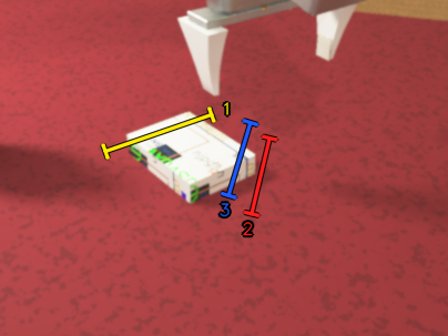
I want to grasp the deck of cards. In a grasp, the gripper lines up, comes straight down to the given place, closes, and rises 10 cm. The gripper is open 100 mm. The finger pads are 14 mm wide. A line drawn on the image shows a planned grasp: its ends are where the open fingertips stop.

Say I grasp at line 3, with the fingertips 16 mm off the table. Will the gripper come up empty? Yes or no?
Yes
